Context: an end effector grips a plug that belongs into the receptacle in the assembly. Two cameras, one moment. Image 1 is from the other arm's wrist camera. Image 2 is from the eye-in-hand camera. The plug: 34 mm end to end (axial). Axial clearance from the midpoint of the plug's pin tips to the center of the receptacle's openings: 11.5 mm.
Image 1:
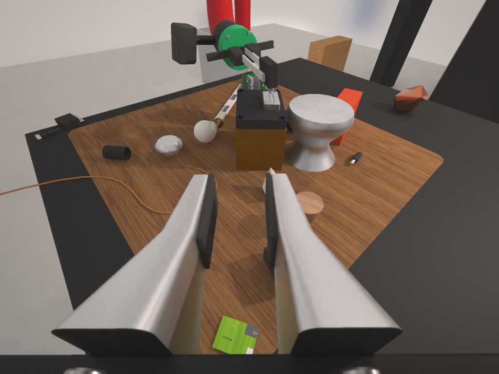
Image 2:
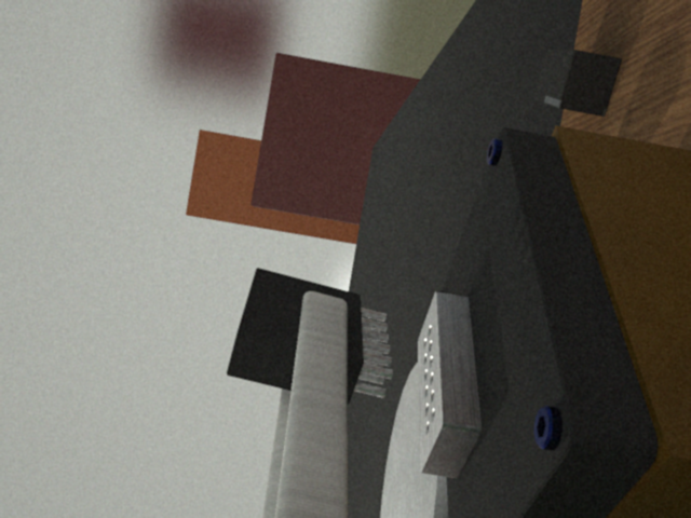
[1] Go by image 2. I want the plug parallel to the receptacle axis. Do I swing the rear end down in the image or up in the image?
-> down
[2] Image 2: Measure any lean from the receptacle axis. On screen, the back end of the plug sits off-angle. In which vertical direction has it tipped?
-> Up
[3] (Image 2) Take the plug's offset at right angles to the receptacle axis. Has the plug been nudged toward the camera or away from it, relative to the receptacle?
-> Toward it
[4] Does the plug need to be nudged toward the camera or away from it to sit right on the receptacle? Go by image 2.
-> Away from it
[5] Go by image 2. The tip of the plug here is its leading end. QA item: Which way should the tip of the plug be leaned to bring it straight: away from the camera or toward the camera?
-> The tip should be leaned 4° toward the camera.
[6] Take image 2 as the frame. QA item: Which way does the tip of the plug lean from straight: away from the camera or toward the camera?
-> The tip leans 4° away from the camera.
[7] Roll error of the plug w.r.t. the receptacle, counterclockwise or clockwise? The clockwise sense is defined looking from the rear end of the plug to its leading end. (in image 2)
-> counterclockwise
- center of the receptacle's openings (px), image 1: (271, 97)
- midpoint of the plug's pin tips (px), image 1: (268, 89)
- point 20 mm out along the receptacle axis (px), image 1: (272, 82)
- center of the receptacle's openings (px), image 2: (428, 377)
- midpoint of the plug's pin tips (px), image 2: (384, 352)
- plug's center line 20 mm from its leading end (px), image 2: (303, 332)
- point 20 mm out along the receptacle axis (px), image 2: (346, 363)
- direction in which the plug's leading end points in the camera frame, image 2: [0.96, 0.26, 0.11]
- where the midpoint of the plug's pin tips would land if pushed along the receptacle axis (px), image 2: (432, 360)
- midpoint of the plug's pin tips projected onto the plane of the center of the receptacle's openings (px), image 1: (268, 98)
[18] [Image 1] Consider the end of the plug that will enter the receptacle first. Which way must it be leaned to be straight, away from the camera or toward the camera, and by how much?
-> Toward the camera, 2°
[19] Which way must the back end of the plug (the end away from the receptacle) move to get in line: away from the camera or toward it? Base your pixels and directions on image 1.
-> Away from the camera
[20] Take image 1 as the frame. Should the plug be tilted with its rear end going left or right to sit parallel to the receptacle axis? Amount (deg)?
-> 6° right
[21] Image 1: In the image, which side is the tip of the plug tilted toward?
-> Right
